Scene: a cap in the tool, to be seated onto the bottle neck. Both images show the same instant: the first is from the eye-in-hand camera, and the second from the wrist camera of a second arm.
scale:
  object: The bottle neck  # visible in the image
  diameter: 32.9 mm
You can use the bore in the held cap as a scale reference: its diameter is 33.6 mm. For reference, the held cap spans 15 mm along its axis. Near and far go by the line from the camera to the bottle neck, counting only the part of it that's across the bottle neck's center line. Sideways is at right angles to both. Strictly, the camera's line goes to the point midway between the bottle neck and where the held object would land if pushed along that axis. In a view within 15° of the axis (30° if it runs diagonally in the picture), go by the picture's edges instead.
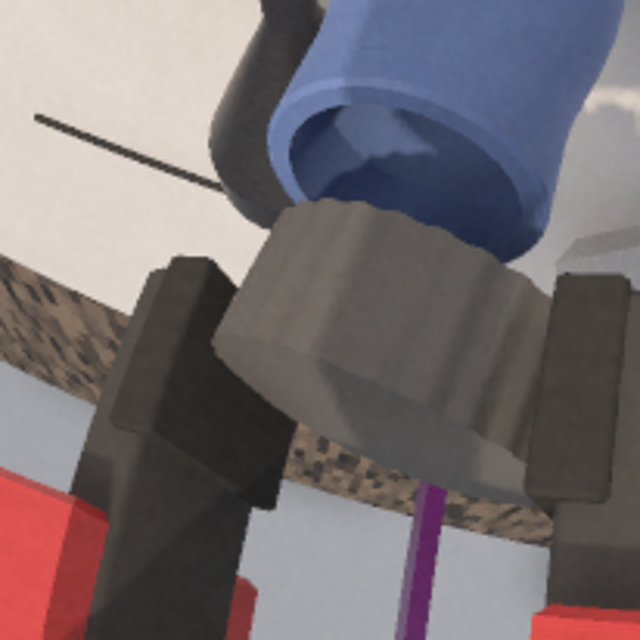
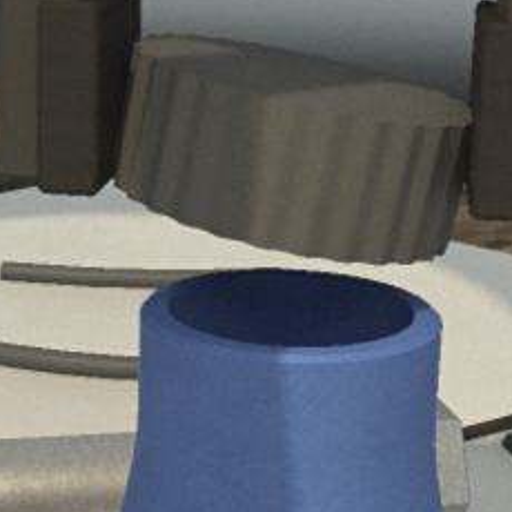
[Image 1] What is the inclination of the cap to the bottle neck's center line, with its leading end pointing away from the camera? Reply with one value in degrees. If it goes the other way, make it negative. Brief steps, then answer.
Leading end at (430, 310)
10 mm back along its center line: (396, 390)
If it were straight, that would be at (410, 393)
The difference has a component of 3.0 px away from the camera
At about 3.21 px/mm, that's 3.0 / 3.21 = 0.9 mm
Its rear end leans asin(0.9 / 10) = 5° that way, so its leading end points towards the camera
Final answer: -5

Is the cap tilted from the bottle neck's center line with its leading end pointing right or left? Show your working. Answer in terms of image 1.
Leading end at (430, 310)
10 mm back along its center line: (396, 390)
If it were straight, that would be at (410, 393)
The difference has a component of 14.1 px left
At about 9.5 px/mm, that's 14.1 / 9.5 = 1.5 mm
Its rear end leans asin(1.5 / 10) = 9° that way, so its leading end points right
Final answer: Right

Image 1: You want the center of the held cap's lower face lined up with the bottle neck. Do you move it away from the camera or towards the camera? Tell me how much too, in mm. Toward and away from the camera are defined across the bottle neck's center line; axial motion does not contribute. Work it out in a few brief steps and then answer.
Image 1: leading end at (430, 310), bottle neck at (402, 192)
Image 2: leading end at (279, 206), bottle neck at (291, 307)
Let g be the gap along the axis, d the offset away from image 1's camera, and s the offset to the right in image 1
s ≈ 6.8 mm
In image 1 it looks 11.0 mm out along the axis: 0.83 g + 0.55 d - 0.03 s = 11.0
In image 2 it looks -1.8 mm across the axis (right is positive): 0.57 d - 0.82 s = -1.8
Solving: g = 9.1 mm, d = 6.6 mm
Final answer: 6.6 mm towards
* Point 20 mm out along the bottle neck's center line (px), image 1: (348, 359)
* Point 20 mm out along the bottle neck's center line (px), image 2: (298, 126)
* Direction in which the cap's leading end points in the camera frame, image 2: [-0.21, 0.94, 0.28]
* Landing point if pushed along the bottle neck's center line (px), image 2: (276, 283)
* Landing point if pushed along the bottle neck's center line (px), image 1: (449, 242)

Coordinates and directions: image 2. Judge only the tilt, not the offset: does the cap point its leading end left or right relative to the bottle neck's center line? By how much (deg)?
10° left

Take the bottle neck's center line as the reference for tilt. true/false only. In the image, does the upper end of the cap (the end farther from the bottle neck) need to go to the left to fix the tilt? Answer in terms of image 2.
true
